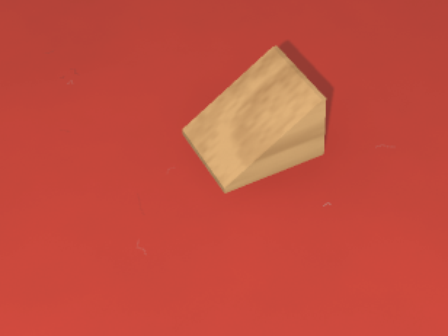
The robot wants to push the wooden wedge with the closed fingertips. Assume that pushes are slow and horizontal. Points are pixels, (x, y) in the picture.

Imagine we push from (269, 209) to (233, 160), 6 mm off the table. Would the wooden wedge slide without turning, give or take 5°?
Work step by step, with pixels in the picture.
In the picture, it goes mostly up.
The center of mass is at (265, 120). Projected to the push's height, it's at (265, 128).
The push's line passes left of the center of mass.
Pushing up, left of the center of mass, turns it clockwise.
Answer: No
